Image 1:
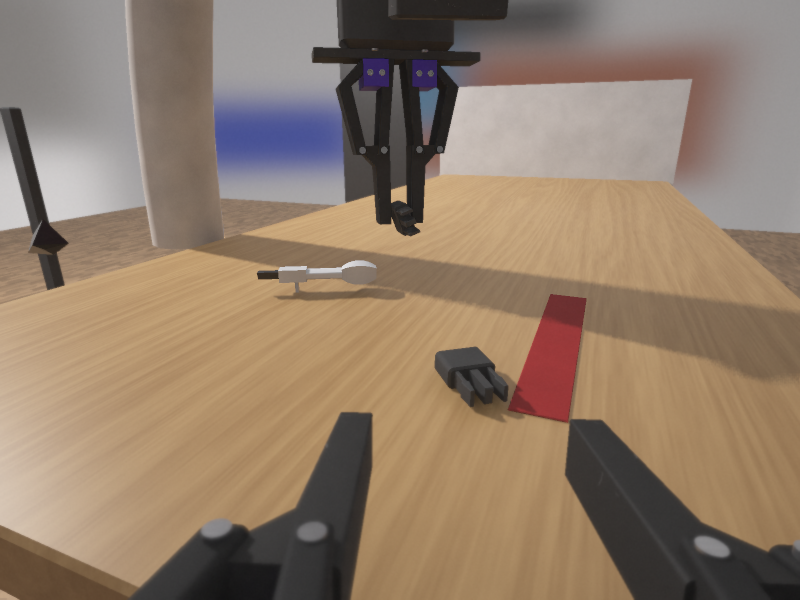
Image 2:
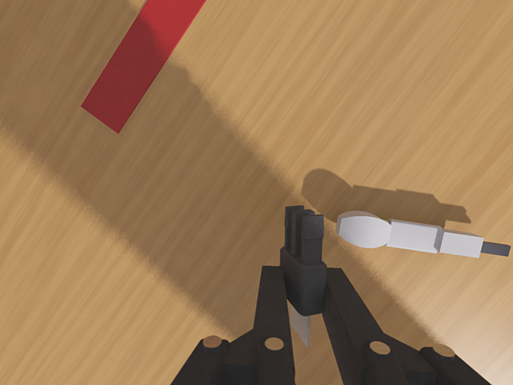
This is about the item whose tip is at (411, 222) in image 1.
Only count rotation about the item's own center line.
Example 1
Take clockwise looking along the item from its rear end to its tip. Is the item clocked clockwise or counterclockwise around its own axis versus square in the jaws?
Clockwise
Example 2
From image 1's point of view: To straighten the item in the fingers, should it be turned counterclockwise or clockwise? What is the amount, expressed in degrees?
Clockwise, 19.8 deg
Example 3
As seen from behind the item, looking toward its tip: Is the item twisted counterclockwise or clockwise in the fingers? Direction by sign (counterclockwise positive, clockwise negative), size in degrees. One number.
-19.8
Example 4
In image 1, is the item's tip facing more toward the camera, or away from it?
Toward
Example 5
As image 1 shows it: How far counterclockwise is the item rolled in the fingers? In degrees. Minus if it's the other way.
19.8
